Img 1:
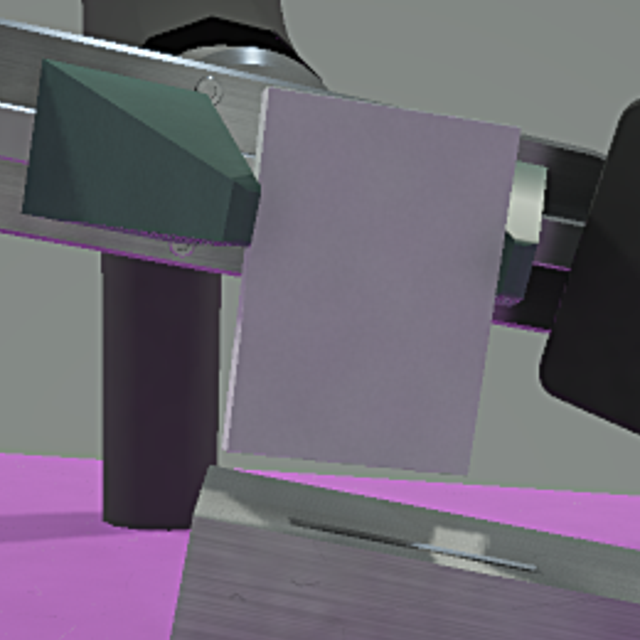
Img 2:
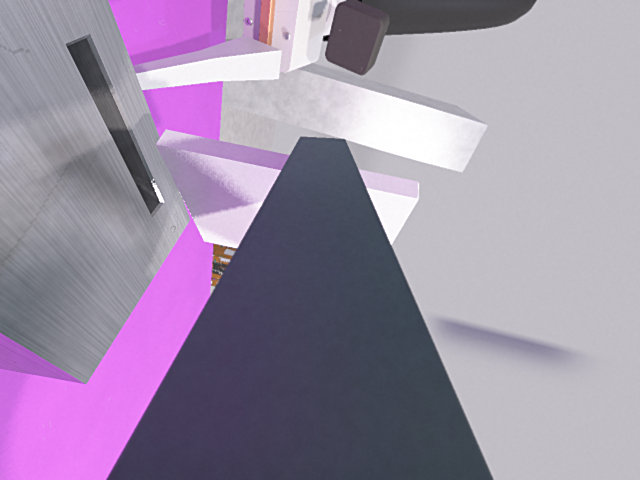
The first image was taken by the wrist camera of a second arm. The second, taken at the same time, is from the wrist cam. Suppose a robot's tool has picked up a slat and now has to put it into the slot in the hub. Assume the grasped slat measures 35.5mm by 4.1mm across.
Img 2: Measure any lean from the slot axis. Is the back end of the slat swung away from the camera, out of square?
Yes
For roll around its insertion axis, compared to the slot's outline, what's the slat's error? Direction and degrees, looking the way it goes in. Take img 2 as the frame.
Counterclockwise 12°
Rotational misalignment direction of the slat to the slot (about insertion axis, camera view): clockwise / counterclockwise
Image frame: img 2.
counterclockwise
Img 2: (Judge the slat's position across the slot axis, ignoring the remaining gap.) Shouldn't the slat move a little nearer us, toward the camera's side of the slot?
Yes
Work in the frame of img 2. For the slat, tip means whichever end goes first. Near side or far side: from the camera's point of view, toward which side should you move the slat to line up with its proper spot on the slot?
Near side
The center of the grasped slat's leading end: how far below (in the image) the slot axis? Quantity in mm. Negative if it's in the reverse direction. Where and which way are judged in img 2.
+9.8
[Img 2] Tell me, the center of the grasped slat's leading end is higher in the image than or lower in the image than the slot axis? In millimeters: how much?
lower, 9.8 mm
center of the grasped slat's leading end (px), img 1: (346, 462)
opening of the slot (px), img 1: (415, 545)
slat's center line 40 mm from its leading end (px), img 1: (385, 172)
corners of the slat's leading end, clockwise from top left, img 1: (221, 448), (458, 472), (467, 476), (226, 452)
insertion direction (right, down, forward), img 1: [-0.20, 0.95, 0.23]
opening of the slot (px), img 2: (127, 143)
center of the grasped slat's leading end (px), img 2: (188, 196)
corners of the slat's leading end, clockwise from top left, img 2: (164, 129), (209, 229), (203, 241), (154, 144)
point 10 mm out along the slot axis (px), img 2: (173, 148)
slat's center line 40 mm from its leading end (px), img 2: (355, 231)
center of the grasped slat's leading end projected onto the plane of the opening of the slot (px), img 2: (148, 190)
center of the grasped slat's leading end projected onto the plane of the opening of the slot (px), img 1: (331, 528)
